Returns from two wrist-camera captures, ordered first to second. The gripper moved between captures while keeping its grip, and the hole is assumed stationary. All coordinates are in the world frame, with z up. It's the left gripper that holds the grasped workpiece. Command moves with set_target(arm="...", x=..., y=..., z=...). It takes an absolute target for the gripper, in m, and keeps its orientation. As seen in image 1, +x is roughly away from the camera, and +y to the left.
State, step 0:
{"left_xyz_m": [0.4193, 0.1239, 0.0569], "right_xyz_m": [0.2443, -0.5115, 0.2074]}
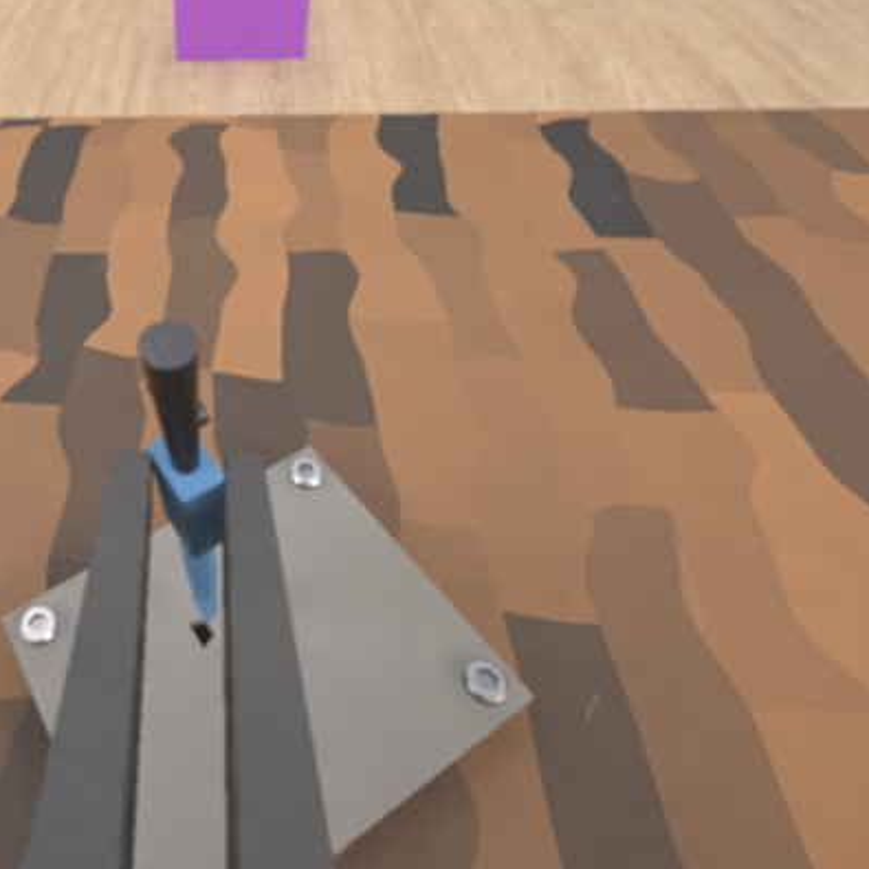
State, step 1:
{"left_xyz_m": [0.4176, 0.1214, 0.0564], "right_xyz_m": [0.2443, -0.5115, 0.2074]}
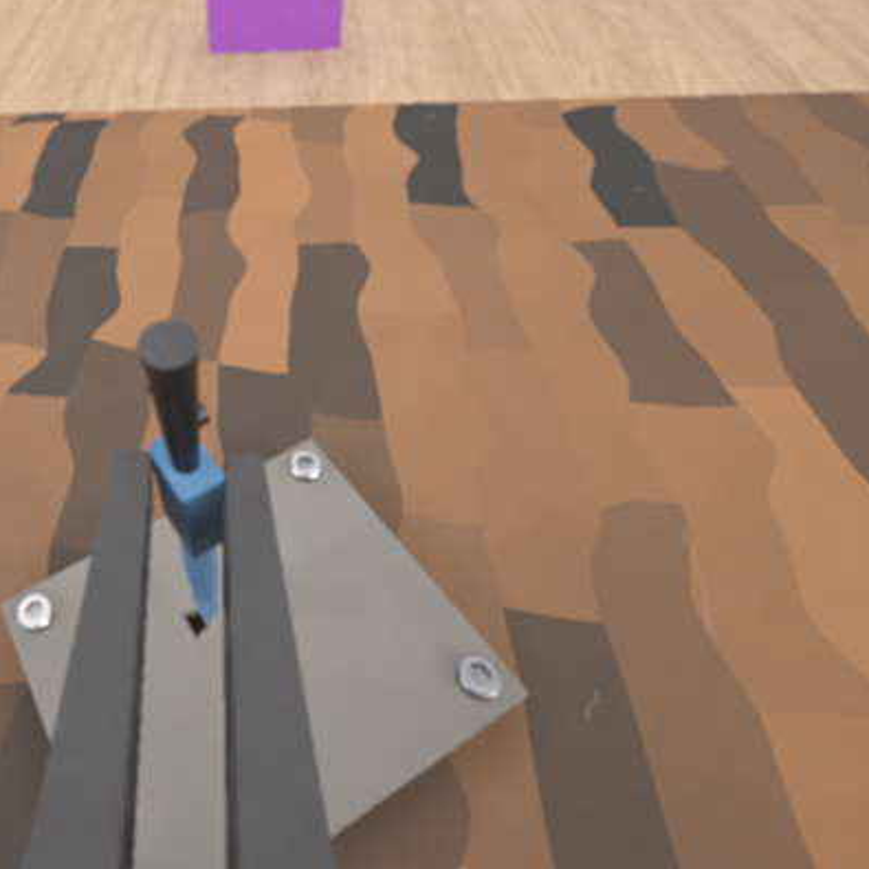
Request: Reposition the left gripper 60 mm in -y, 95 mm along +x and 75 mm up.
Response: set_target(arm="left", x=0.5126, y=0.0614, z=0.1314)

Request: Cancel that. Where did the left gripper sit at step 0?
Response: [0.4193, 0.1239, 0.0569]
